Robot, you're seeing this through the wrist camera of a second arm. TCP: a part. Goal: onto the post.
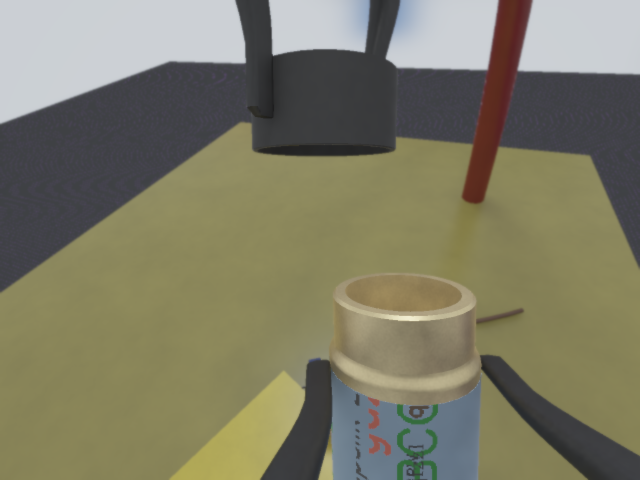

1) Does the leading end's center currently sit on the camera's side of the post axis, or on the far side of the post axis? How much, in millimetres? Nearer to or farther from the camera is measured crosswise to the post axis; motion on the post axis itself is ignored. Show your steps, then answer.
Leading end at (323, 151), post at (401, 290)
Gap along the axis ≈ 44.9 mm
Pushed straight on, it lands at (327, 281)
Its miss has a component of 8.2 px away from the camera
Scale that way ≈ 0.91 px/mm
Offset = 8.2 / 0.91 = 9.0 mm
Answer: Far side, 9.0 mm
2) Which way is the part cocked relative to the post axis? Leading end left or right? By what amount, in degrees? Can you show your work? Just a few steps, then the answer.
Leading end at (323, 151)
20 mm back along its center line: (323, 89)
If it were straight, that would be at (321, 89)
The difference has a component of 2.0 px right
At about 3.05 px/mm, that's 2.0 / 3.05 = 0.7 mm
Its tail end leans asin(0.7 / 20) = 2° that way, so its leading end points left
Answer: Left, 2 degrees
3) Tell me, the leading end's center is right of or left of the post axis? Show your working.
Leading end at (323, 151), post at (401, 290)
Gap along the axis ≈ 44.9 mm
Pushed straight on, it lands at (327, 281)
Its miss has a component of 72.9 px left
Scale that way ≈ 3.01 px/mm
Offset = 72.9 / 3.01 = 24.2 mm
Answer: Left
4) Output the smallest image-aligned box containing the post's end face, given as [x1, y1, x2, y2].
[335, 272, 472, 316]
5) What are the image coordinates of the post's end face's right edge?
(469, 290)
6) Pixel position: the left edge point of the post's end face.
(335, 289)
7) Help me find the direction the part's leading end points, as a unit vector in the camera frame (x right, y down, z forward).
[0.00, 0.99, 0.14]
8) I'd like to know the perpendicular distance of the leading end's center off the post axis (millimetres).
25.8 mm
